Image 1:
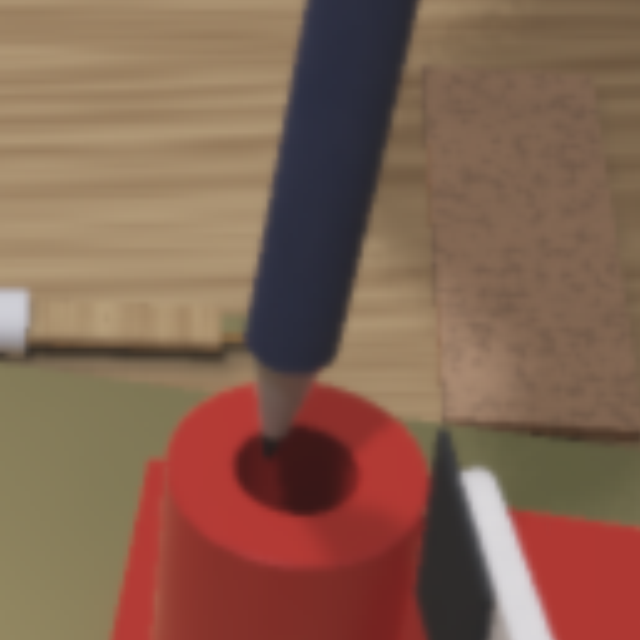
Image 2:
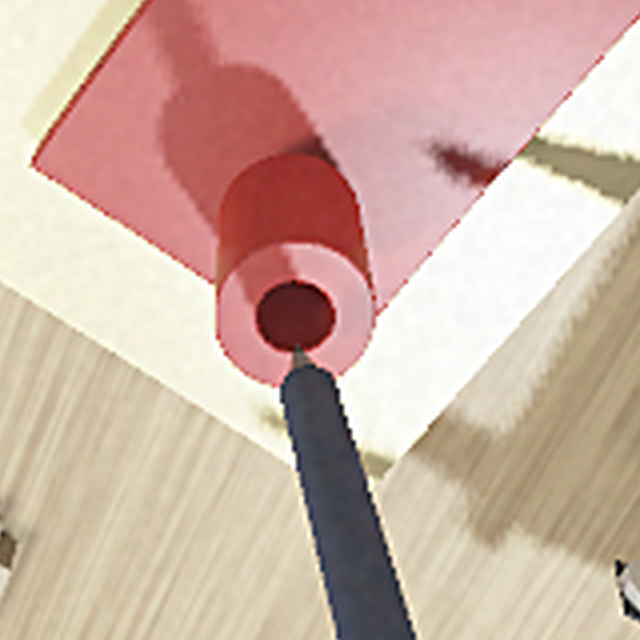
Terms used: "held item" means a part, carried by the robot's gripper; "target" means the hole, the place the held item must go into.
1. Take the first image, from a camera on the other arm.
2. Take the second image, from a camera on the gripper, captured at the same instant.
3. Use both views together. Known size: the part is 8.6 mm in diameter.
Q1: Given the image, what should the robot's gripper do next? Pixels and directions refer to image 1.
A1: Swing the part's back end 3 deg to the left and 4 deg away from the viewer, pivoting on its leading end. Shift the part 3 mm to the right and 2 mm away from the viewer. Then push it straight in.
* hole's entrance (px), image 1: [297, 467]
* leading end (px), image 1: [268, 455]
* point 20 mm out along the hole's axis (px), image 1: [318, 312]
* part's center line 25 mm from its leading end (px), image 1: [307, 267]
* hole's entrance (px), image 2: [295, 317]
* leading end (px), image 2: [296, 348]
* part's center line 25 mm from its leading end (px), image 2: [316, 418]
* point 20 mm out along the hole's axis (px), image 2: [298, 371]
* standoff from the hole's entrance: 3 mm
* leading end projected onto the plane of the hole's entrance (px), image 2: [296, 339]
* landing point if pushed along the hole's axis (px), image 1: [264, 481]
